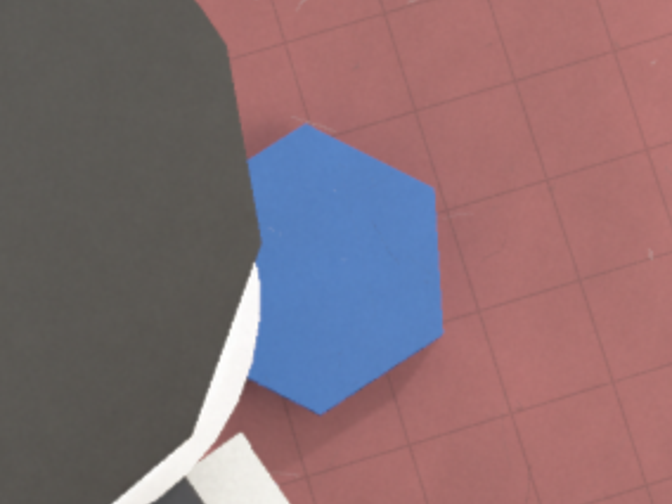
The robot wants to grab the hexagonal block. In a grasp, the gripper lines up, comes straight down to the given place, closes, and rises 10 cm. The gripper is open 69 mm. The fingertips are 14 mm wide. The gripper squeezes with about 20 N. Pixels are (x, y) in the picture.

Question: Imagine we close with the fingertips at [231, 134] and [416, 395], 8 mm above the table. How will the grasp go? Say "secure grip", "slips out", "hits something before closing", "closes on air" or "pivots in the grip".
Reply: secure grip
